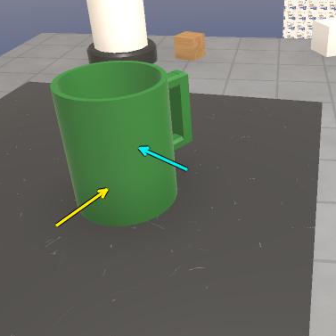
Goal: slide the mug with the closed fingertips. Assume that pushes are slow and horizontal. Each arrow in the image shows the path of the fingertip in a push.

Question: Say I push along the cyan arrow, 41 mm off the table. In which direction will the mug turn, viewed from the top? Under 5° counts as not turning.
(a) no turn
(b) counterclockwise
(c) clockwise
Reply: a
